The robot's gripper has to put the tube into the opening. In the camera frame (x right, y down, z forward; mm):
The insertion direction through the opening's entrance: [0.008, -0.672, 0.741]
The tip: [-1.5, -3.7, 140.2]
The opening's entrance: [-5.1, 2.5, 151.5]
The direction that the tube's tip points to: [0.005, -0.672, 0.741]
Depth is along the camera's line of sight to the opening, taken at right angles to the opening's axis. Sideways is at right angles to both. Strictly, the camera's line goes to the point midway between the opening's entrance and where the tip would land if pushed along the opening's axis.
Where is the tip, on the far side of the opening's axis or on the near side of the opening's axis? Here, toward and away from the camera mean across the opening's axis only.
Near side
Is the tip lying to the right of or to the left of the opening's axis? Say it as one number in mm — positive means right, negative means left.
3.1
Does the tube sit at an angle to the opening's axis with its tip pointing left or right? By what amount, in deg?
0°
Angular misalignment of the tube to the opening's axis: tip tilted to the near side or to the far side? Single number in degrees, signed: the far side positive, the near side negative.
0
